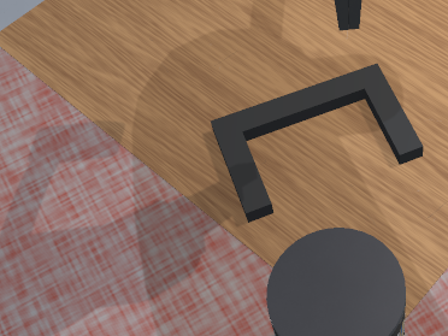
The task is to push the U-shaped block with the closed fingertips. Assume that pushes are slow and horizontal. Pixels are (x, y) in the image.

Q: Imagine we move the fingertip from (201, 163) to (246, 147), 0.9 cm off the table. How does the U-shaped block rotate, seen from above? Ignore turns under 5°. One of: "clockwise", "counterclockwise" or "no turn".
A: no turn
